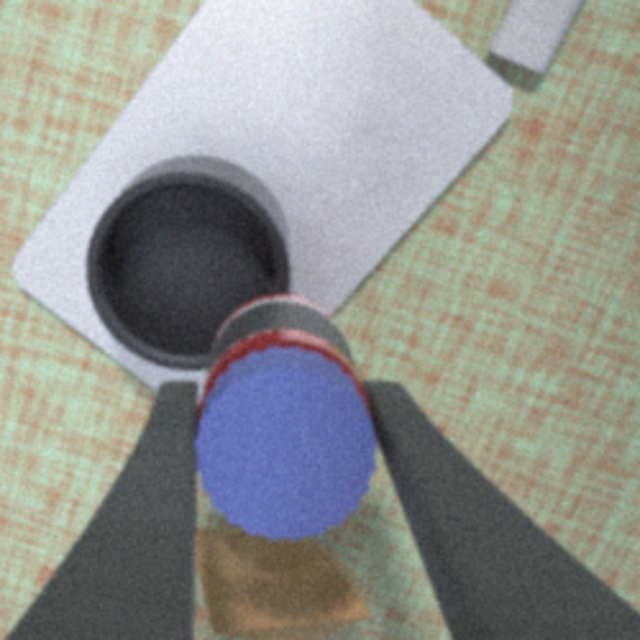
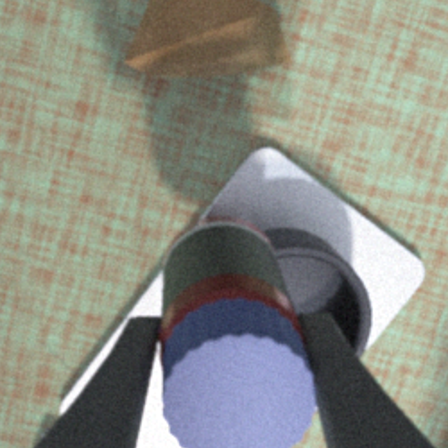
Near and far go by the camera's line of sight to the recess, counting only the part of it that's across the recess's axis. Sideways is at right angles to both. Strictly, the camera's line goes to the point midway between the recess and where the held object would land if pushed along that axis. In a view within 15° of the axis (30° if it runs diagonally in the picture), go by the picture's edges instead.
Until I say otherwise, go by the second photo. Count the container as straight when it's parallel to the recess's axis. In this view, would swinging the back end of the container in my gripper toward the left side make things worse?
Yes

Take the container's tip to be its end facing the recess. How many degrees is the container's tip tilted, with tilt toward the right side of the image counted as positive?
4°

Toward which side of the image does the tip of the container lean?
Right

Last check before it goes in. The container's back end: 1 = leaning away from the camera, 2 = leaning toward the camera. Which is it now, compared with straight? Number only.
1

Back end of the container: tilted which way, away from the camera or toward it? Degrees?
Away from the camera, 6°

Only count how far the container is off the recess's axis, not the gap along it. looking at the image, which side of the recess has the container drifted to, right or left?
left

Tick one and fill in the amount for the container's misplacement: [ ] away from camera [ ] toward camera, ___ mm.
Toward camera, 20 mm

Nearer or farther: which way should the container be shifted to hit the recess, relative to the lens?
Farther
